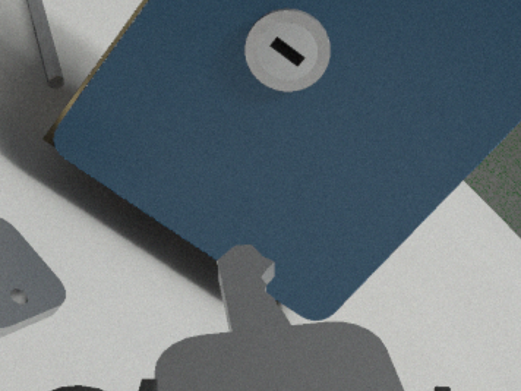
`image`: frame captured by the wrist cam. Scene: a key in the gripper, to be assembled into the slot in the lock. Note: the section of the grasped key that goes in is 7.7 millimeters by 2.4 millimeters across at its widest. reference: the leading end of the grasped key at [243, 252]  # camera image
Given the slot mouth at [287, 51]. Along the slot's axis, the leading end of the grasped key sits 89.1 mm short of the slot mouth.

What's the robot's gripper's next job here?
Tilt the key's back end 14° left, pivoting on its tip. Twist it 36° clockwise, as seen from its back end. Shift the key 1.7 mm right and 1.4 mm away from the camera. Then slide it straight in.
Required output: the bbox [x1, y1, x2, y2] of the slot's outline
[269, 36, 305, 67]
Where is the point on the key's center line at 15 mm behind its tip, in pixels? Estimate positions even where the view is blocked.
[260, 321]
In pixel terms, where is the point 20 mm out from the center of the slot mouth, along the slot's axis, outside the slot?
[282, 83]
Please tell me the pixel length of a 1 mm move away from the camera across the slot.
4.2
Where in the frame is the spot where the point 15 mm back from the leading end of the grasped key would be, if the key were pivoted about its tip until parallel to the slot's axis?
[231, 316]
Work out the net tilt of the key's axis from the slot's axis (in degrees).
14
